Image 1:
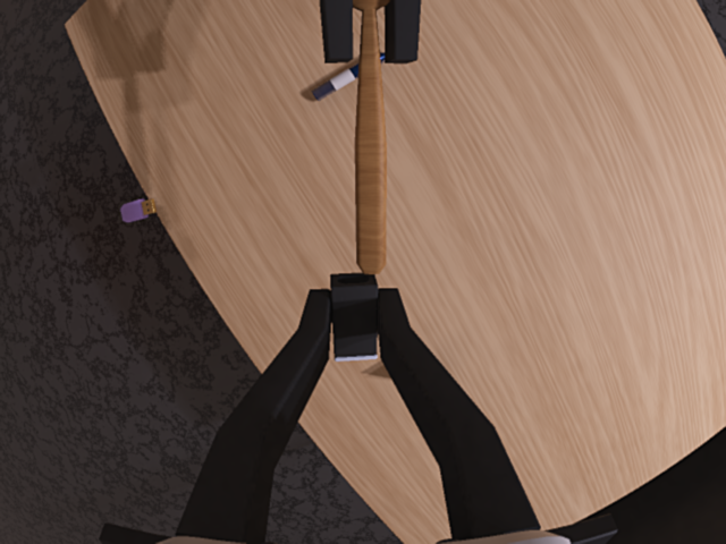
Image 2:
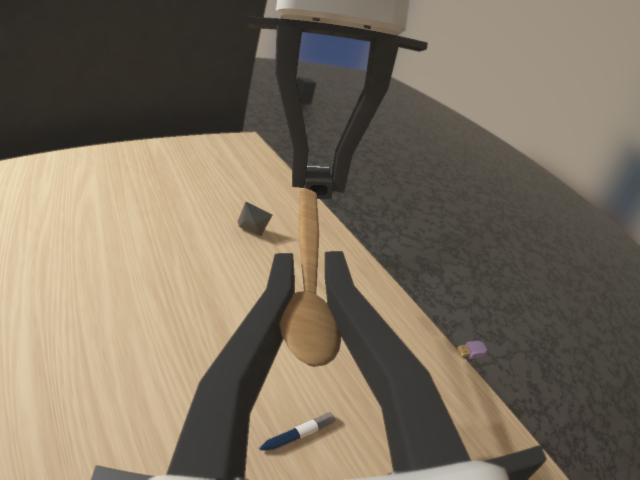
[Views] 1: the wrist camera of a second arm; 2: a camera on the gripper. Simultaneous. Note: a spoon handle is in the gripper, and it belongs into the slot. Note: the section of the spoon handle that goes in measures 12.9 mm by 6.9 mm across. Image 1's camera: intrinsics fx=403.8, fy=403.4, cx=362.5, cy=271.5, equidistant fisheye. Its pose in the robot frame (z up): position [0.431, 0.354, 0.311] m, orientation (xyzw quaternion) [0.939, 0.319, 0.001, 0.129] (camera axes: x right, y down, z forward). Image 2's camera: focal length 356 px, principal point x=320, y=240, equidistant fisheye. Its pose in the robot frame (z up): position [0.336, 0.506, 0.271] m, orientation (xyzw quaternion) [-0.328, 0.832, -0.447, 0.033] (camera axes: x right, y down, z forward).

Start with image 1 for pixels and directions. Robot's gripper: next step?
Tilt the spoon handle's back end 4.5° towards the camera, pivoting on its leading end. Twist it 20.6° counterclockwise, as seen from its back end. Shift the spoon handle 7.7 mm left and 1.6 mm towards the camera. Then slide it straight in.
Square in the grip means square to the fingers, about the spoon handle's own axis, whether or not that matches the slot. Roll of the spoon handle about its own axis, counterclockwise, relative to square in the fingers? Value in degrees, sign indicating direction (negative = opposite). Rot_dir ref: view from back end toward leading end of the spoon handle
-24.9
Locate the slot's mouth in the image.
x=353, y=279
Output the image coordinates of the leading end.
x=371, y=272
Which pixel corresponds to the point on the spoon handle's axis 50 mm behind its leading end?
x=370, y=154
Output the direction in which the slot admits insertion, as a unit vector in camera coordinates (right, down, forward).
[0.01, 0.91, 0.41]
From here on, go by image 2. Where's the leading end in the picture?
x=308, y=192
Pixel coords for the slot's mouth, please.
x=318, y=190
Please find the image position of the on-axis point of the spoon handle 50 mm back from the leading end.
x=308, y=227
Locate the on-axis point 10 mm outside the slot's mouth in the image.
x=319, y=195
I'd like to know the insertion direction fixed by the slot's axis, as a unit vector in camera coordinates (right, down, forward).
[-0.05, -0.47, 0.88]
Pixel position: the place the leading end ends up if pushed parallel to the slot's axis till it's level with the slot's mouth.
x=308, y=191
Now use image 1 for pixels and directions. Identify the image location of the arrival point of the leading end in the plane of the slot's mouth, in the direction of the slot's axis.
x=371, y=277
